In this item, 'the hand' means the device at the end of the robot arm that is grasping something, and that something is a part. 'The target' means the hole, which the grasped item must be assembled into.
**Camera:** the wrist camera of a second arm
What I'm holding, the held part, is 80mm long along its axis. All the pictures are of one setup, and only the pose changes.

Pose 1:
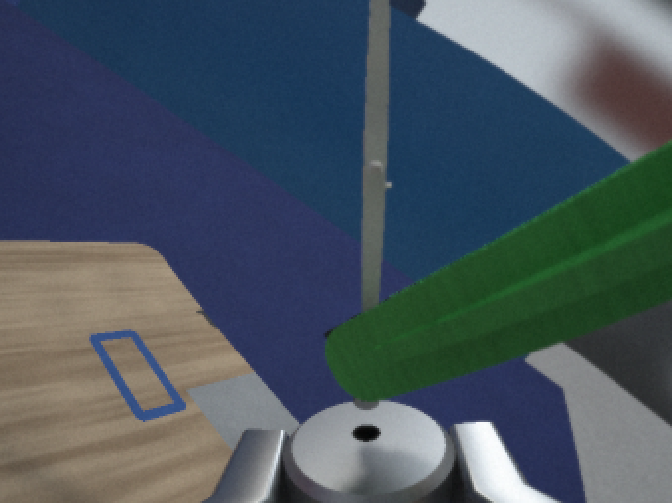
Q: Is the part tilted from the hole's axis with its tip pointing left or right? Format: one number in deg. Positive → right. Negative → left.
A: -3
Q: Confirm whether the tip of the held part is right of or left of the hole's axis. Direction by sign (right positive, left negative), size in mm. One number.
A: 0
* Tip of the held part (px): [365, 402]
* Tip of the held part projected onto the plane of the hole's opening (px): [366, 432]

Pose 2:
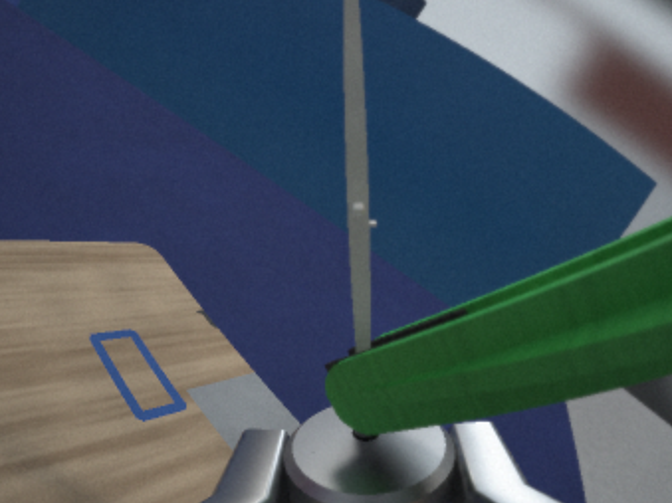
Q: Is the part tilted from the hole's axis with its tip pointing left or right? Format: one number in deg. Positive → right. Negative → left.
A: 0
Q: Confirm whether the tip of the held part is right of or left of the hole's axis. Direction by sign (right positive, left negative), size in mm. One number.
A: 0
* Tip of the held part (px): [366, 430]
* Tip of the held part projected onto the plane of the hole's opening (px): [366, 432]

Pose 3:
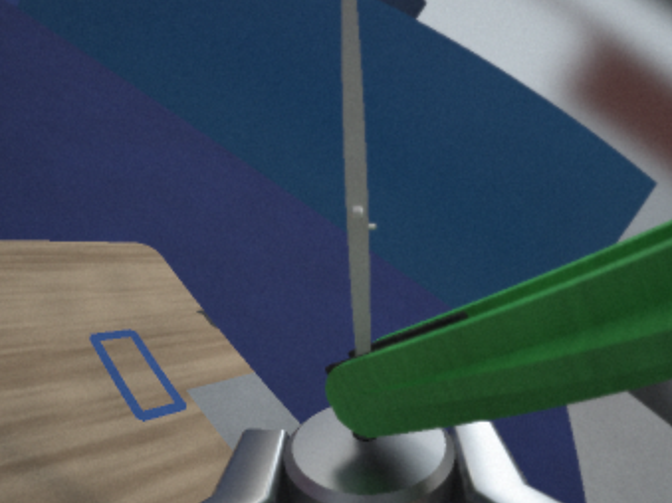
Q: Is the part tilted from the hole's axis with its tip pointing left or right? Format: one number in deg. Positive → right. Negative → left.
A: 0
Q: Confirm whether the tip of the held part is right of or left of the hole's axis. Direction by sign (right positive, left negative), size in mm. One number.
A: 0
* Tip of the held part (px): [366, 432]
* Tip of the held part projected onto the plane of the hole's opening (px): [366, 433]

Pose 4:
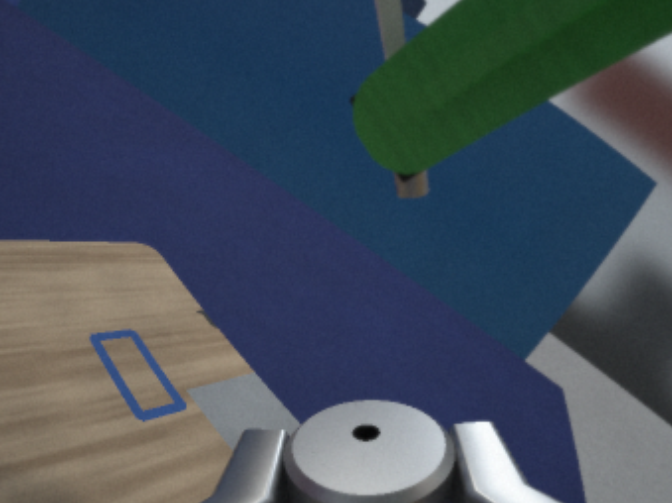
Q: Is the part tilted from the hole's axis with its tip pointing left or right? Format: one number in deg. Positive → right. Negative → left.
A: +6
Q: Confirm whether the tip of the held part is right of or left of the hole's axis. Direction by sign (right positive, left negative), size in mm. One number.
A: +8
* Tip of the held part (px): [412, 193]
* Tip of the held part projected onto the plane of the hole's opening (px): [410, 449]
